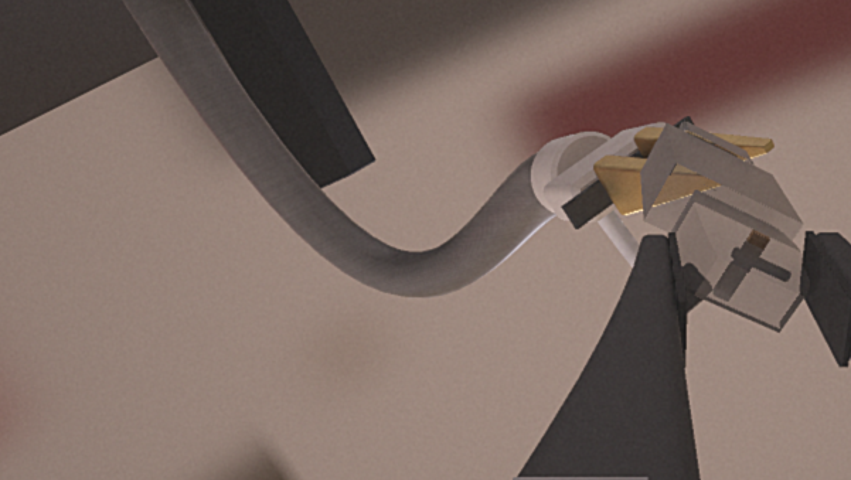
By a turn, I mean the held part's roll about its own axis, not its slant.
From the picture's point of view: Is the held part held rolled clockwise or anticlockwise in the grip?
clockwise

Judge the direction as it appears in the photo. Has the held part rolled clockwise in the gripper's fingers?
yes
